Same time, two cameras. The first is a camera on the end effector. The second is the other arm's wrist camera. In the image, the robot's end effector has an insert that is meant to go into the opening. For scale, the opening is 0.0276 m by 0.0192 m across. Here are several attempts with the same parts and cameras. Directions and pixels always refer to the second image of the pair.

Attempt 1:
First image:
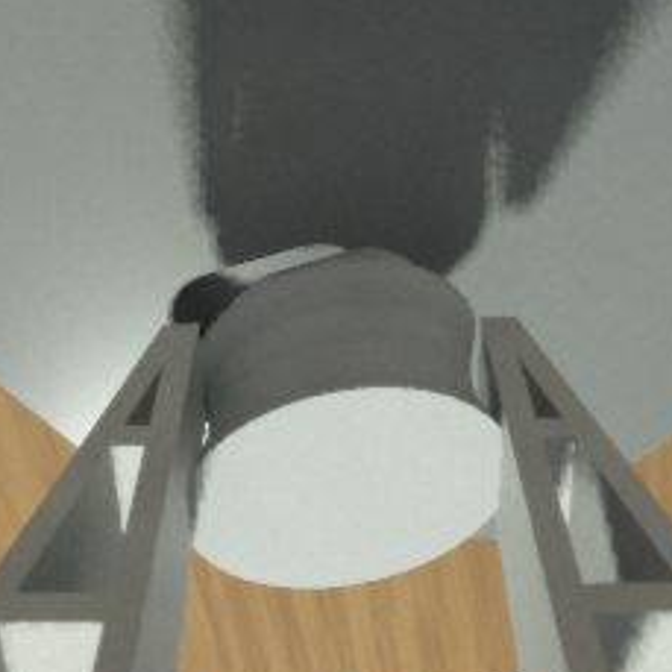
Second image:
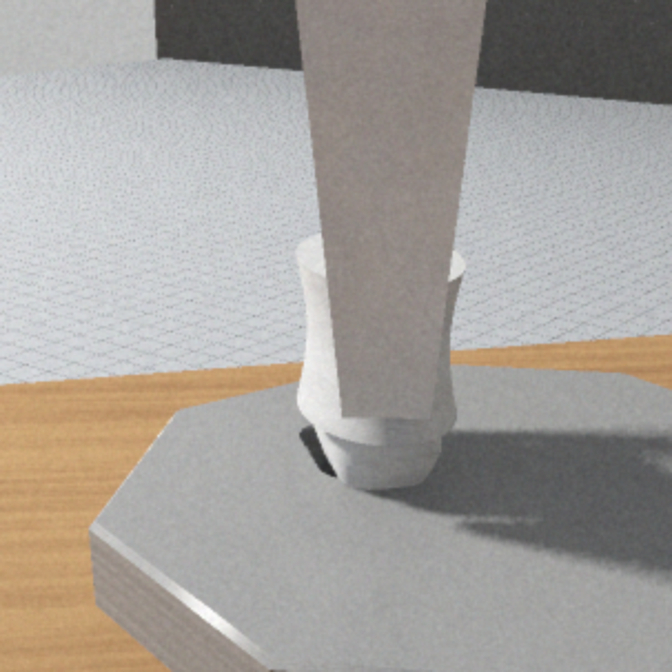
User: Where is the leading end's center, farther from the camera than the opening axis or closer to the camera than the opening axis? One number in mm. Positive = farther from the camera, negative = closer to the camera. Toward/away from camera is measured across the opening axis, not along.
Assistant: -7.4
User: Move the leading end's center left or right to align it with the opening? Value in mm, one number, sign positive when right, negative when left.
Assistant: -2.0
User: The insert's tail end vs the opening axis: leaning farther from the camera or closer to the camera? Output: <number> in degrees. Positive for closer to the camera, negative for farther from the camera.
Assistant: 1
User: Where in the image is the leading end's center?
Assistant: (374, 461)
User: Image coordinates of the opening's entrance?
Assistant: (363, 447)

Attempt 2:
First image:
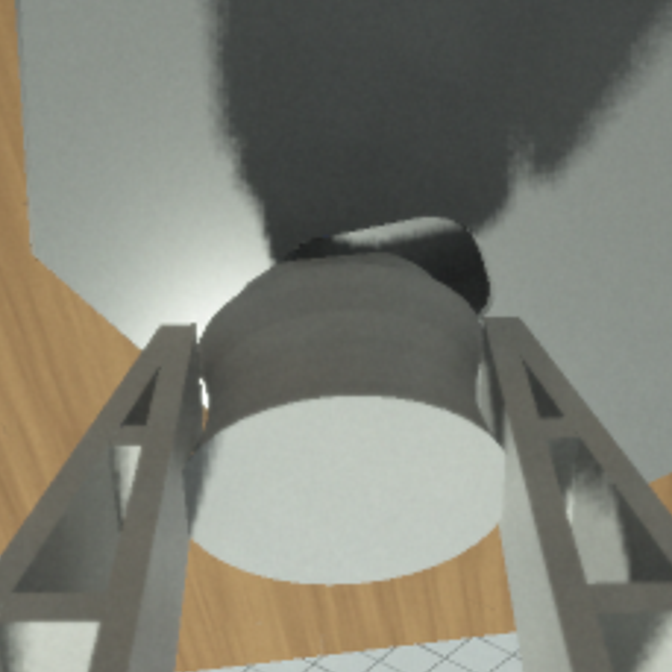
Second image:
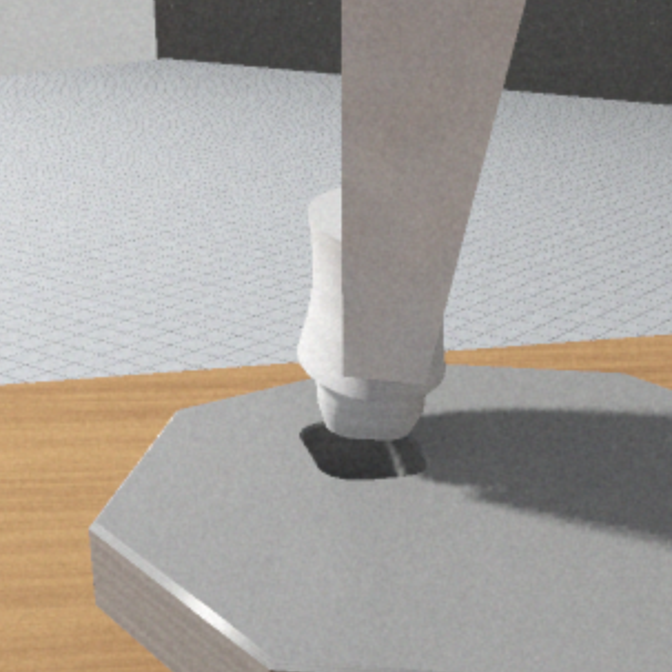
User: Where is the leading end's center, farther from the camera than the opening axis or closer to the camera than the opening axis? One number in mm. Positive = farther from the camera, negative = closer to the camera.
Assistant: 6.3
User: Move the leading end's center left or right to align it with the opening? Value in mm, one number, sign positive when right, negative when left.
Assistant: -0.2
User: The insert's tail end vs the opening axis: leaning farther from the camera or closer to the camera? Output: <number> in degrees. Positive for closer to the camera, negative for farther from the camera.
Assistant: 5
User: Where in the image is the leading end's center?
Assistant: (365, 411)
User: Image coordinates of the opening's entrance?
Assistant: (363, 447)
